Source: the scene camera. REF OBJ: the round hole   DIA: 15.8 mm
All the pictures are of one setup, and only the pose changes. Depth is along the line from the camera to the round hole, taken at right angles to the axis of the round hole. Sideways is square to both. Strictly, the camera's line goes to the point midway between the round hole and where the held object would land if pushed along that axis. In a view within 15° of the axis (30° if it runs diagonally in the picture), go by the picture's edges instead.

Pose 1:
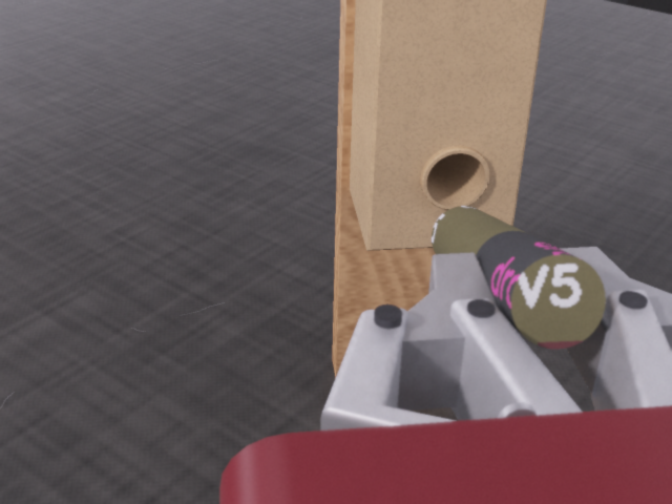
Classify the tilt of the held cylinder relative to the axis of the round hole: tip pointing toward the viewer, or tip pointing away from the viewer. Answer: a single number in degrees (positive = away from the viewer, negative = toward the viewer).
22.4
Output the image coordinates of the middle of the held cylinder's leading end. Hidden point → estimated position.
(463, 237)
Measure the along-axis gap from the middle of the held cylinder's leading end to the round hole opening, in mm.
27

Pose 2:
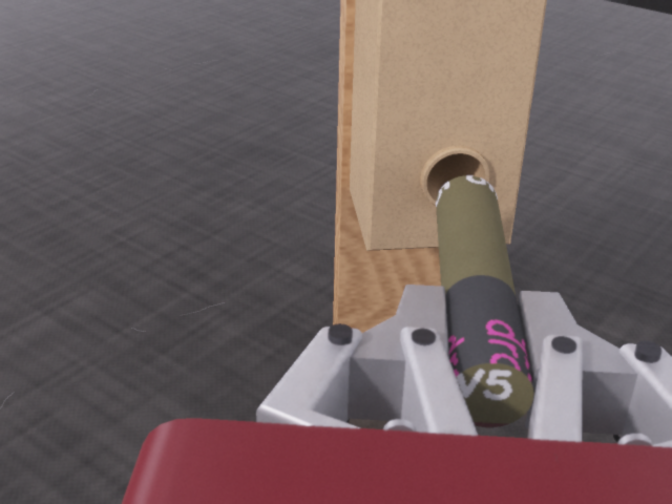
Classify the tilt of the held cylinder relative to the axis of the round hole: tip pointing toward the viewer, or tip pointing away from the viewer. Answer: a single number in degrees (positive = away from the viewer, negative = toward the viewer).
5.4
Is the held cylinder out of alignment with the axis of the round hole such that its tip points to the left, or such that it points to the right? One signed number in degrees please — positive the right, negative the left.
9.3
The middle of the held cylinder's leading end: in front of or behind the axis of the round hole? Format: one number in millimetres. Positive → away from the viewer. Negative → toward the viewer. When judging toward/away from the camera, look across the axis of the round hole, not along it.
-2
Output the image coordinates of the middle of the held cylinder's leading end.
(466, 202)
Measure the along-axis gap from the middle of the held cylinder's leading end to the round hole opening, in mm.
14

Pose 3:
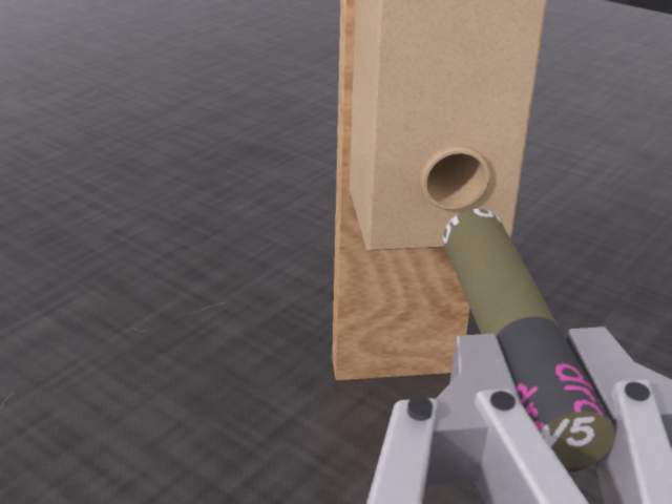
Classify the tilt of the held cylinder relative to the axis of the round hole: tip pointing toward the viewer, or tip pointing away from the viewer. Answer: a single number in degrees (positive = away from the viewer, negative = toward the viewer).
0.0
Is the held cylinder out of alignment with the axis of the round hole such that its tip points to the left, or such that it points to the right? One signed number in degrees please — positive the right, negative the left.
0.0
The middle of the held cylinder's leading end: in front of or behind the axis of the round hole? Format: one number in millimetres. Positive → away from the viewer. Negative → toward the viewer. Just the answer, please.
5
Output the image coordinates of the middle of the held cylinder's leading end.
(473, 235)
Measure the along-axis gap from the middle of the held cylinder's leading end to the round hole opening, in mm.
19

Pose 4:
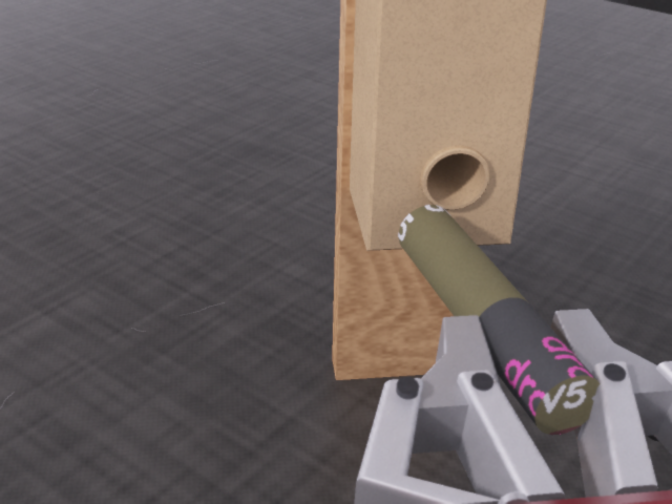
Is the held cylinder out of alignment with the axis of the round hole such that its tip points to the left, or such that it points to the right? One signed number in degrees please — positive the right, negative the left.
-10.7
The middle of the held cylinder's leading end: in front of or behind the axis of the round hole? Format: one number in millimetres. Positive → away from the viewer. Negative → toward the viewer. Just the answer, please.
7
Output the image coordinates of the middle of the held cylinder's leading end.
(425, 230)
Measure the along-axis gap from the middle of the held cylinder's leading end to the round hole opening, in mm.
5

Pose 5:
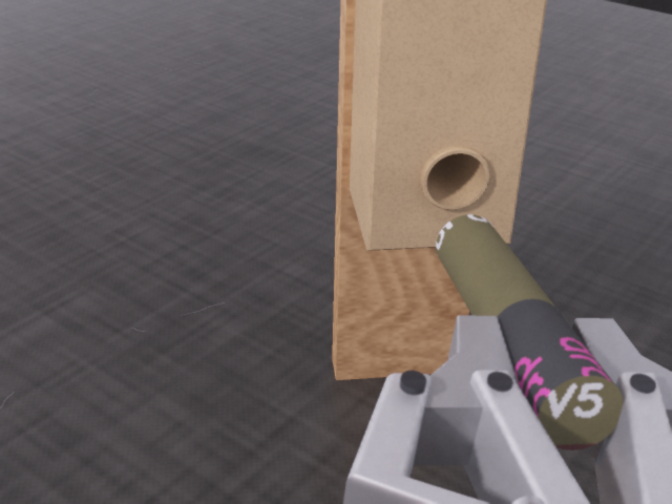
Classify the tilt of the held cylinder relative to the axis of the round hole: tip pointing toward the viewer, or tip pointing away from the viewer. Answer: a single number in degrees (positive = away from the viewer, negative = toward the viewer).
6.6
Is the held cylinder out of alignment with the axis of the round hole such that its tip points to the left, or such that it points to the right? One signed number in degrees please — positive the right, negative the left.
-4.5
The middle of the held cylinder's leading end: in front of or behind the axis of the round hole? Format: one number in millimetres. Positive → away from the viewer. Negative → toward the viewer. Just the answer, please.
3
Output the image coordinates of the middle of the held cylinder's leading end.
(466, 243)
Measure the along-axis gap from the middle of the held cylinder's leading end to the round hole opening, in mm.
23
